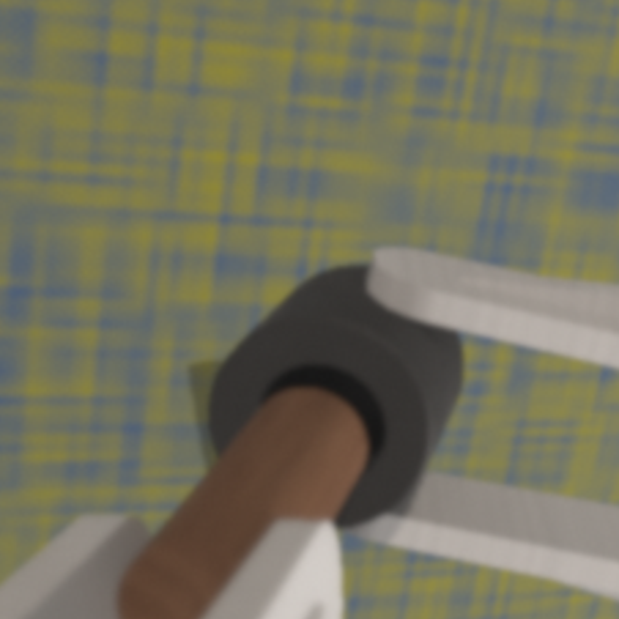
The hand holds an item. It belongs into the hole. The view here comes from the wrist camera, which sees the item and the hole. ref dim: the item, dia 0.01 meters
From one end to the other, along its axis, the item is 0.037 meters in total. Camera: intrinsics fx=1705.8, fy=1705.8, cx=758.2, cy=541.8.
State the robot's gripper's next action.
It's lined up and straight, so slide it straight in.
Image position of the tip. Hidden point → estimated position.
(308, 443)
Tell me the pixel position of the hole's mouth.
(320, 426)
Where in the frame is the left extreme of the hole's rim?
(255, 427)
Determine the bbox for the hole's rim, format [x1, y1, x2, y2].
[254, 363, 385, 487]
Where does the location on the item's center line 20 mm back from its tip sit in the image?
(253, 522)
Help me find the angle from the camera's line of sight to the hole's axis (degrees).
21
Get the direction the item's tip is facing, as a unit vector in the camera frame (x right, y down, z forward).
[-0.04, -0.35, 0.93]
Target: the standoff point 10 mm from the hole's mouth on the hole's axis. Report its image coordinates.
(296, 461)
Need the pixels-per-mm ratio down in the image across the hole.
10.8
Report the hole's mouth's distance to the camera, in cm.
15.8 cm
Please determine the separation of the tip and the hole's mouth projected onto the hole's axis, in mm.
5.1
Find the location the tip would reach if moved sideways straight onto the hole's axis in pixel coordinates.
(308, 443)
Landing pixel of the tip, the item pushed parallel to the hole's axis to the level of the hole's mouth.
(320, 426)
